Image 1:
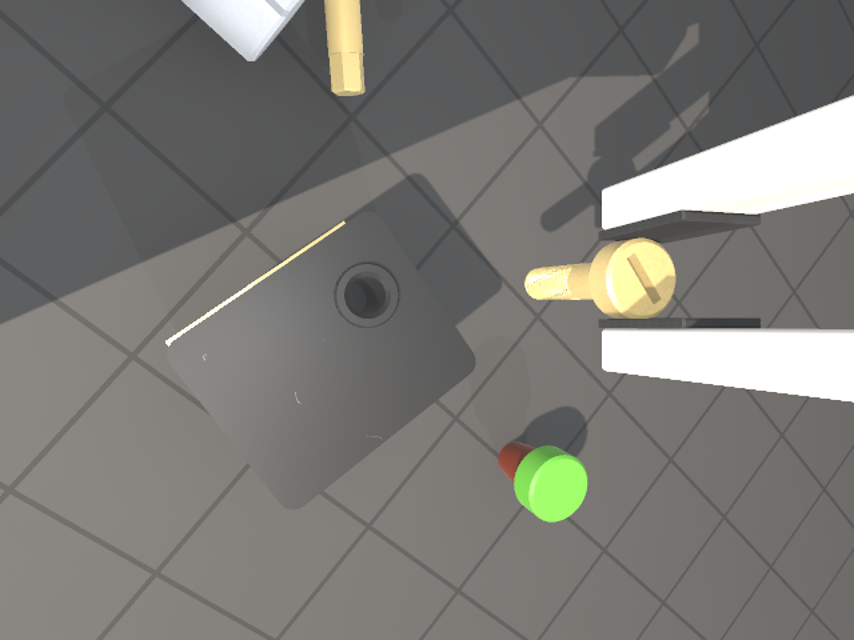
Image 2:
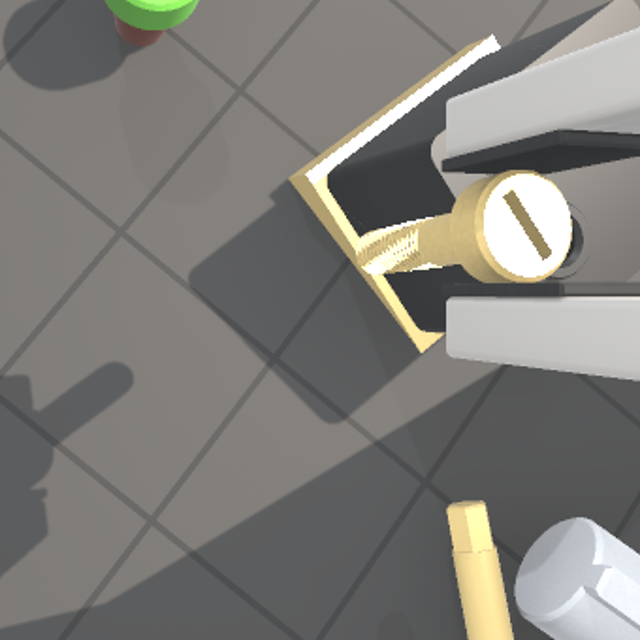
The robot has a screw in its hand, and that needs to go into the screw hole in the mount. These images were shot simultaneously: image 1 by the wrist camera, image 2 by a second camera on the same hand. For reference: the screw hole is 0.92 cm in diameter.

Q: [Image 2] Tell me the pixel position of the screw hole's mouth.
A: (559, 239)

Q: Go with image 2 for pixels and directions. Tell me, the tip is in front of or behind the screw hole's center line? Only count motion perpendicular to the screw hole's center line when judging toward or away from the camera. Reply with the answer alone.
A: In front

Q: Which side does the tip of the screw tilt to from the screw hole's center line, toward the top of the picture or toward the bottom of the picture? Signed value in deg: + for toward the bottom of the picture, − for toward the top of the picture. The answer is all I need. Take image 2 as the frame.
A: 3

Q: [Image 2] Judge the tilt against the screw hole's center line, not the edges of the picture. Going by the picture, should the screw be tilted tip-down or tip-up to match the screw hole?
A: tip-up

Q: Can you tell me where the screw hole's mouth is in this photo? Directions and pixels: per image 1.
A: (367, 295)

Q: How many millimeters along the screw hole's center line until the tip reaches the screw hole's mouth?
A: 3.8 mm

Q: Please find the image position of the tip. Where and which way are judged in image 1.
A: (538, 283)

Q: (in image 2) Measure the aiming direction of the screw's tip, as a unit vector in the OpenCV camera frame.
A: [-0.28, 0.05, 0.96]

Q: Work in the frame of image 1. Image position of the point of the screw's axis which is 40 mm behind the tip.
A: (638, 279)

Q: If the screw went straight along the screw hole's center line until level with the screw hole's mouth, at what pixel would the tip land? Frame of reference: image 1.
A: (531, 284)

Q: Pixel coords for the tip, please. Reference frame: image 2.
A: (374, 253)

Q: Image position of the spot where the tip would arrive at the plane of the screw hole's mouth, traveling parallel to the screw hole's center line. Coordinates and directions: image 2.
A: (364, 254)

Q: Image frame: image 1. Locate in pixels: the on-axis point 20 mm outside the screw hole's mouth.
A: (387, 290)
